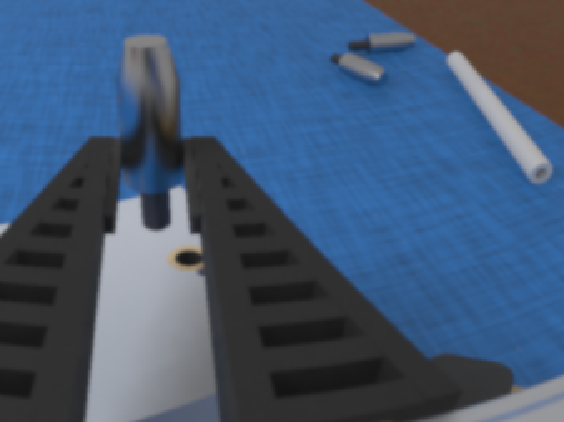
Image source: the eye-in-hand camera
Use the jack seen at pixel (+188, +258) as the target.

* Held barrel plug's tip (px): [157, 225]
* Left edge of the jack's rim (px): [174, 258]
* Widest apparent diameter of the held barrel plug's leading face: 21 px
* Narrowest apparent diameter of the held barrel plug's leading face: 11 px
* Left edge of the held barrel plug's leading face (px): [146, 226]
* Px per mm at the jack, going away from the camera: 2.8
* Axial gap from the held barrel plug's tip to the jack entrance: 15 mm
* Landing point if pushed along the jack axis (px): [158, 281]
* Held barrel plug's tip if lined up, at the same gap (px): [189, 203]
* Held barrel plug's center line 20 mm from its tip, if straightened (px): [155, 136]
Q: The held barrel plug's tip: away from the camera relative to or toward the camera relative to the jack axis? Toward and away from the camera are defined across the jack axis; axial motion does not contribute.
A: Toward
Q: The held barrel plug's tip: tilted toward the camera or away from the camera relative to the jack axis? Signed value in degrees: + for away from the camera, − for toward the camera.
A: -1
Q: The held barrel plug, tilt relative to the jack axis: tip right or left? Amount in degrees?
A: Right, 2°
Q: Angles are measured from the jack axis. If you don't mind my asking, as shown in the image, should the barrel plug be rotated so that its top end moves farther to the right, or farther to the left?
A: Its top end should move 2° farther to the right.
